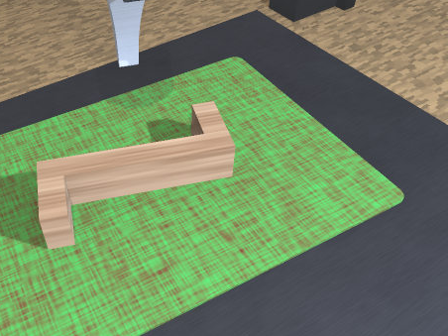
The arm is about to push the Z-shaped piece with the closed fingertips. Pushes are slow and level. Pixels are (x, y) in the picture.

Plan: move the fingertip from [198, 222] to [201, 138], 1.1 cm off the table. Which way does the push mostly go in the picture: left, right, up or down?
up

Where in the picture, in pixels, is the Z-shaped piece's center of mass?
[137, 169]

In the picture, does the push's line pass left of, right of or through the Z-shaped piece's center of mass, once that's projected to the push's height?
Right of it

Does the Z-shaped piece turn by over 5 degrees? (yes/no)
yes
